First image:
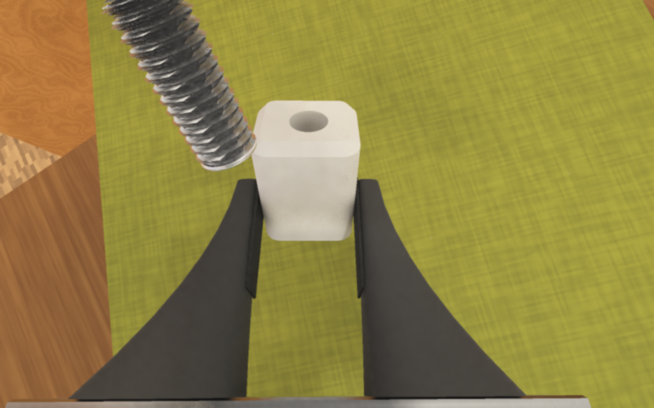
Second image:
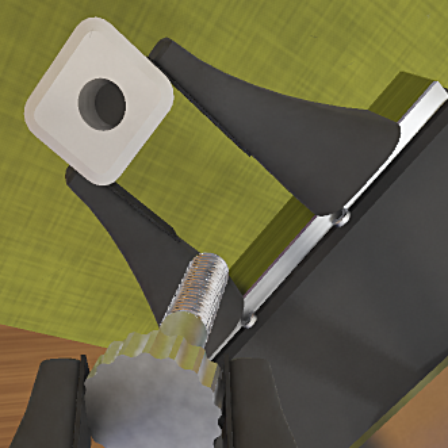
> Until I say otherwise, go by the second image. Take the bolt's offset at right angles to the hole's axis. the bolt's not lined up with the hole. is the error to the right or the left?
to the right
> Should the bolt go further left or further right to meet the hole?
left
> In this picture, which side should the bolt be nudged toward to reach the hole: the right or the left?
It should be nudged toward the left.
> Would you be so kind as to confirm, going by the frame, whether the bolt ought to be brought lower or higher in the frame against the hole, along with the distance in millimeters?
Higher, 28.7 mm
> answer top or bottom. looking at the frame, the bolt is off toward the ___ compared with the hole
bottom
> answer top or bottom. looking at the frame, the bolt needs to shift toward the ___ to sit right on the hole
top
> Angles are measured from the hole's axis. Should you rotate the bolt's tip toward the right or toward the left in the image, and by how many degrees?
Toward the left, 11.6°
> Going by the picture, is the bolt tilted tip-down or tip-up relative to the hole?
tip-up
